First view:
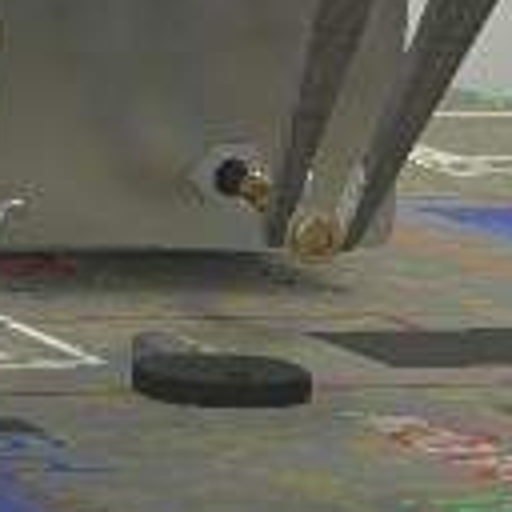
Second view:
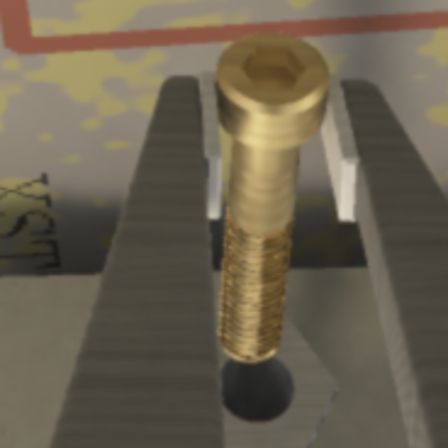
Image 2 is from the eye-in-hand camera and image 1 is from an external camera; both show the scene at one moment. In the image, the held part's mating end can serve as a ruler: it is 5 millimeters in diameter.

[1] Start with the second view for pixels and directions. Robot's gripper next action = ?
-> Tilt the held part's rear end 8° towards the camera, pivoting on its leading end. Shift the held part 1.1 mm right. Then slide it straight in.
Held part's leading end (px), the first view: (254, 186)
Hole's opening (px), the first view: (232, 178)
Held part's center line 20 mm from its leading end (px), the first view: (296, 222)
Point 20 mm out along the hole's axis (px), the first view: (275, 194)
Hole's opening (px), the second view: (255, 386)
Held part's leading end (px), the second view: (249, 337)
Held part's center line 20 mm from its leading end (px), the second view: (264, 168)
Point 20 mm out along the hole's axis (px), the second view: (274, 261)
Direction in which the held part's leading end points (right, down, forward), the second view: [-0.01, 0.76, 0.66]
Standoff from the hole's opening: 7.6 mm
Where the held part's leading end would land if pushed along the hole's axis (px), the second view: (242, 382)
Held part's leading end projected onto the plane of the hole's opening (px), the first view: (237, 180)
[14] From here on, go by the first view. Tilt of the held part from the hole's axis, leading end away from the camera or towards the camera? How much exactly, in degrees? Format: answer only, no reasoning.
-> 3° towards
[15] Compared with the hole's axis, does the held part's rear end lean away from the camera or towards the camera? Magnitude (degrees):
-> 3° away
